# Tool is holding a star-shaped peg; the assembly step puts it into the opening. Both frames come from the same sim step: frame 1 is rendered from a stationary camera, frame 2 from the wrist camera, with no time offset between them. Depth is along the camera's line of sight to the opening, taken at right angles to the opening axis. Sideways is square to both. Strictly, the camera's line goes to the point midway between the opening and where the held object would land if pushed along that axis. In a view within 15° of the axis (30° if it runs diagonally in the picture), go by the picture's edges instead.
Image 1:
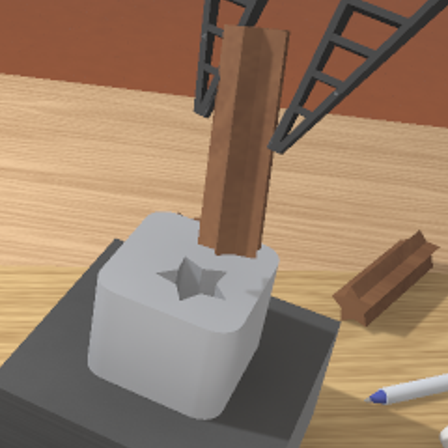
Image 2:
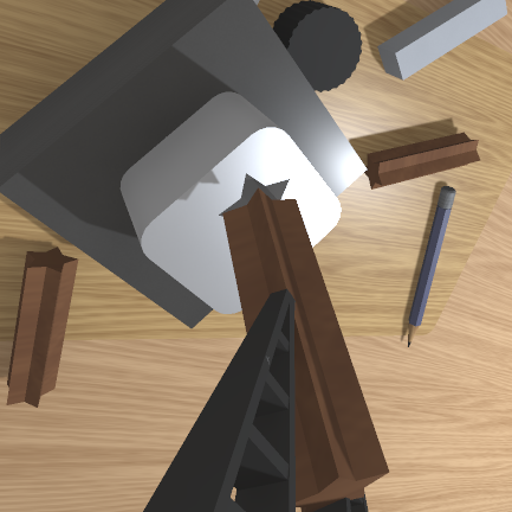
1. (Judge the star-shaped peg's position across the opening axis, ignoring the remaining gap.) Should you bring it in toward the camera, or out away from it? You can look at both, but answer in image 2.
Out away from it
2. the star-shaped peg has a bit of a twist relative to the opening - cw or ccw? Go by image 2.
cw
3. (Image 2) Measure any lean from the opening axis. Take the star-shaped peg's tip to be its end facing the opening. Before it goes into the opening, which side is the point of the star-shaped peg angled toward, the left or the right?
It's angled toward the right.
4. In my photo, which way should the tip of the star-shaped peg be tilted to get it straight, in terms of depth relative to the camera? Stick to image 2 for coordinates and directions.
Away from the camera
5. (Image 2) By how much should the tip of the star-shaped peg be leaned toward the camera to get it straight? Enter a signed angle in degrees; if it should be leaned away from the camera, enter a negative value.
-10°
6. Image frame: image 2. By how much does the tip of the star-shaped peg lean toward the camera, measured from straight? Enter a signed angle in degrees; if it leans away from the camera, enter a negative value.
10°
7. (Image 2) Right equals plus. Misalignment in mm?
-1.0 mm
